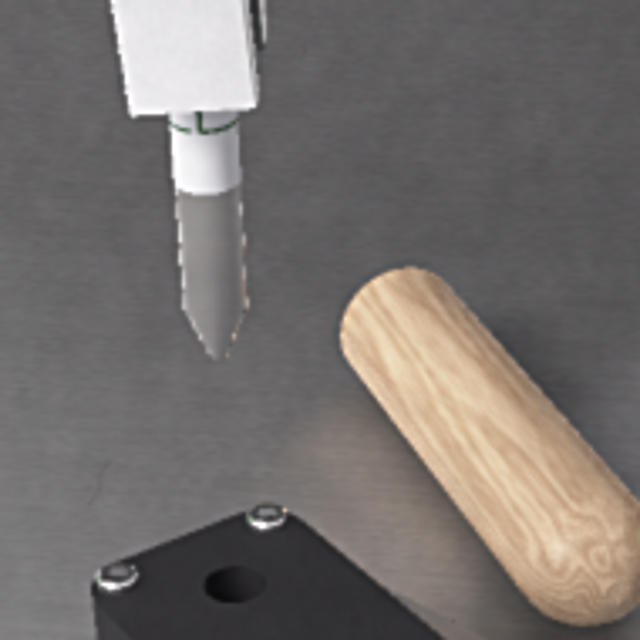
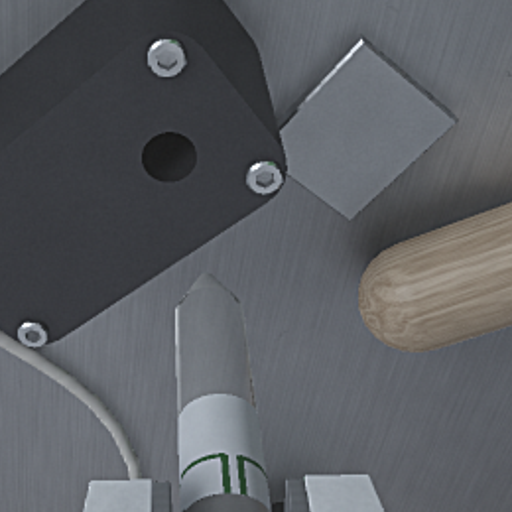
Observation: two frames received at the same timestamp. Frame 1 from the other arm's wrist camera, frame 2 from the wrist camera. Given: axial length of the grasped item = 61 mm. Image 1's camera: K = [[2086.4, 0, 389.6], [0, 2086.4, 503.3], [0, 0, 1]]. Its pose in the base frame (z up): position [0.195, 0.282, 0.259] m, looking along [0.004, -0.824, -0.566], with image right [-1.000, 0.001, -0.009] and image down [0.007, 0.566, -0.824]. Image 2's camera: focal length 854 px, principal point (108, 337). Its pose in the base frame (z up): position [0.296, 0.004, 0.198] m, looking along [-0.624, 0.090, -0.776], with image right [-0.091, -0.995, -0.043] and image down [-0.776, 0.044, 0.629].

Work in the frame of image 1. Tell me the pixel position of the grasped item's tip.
(218, 355)

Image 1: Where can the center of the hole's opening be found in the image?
(234, 584)

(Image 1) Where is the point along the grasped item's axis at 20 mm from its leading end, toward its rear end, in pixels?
(211, 240)

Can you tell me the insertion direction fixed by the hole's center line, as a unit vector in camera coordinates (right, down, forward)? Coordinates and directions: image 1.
[0.01, 0.82, 0.57]

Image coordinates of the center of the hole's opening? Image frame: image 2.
(169, 157)

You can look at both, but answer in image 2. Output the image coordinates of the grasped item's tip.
(206, 279)

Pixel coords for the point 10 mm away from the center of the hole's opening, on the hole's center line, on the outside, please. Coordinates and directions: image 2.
(170, 184)

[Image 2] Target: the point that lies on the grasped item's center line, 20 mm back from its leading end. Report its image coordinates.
(213, 368)

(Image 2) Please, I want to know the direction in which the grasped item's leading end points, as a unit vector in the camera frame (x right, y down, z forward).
[0.04, -0.63, 0.78]

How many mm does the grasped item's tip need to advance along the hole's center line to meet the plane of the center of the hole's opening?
40.7 mm

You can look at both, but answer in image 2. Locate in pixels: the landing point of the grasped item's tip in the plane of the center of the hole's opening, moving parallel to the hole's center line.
(196, 152)

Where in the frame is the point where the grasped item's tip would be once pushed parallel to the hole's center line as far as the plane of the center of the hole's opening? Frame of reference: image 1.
(232, 566)

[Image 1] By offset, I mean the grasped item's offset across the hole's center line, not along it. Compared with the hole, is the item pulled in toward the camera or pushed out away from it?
Pushed out

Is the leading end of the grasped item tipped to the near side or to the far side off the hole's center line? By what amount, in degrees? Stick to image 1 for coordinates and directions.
0°

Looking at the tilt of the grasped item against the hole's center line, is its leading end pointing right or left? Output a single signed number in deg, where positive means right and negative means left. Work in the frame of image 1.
0
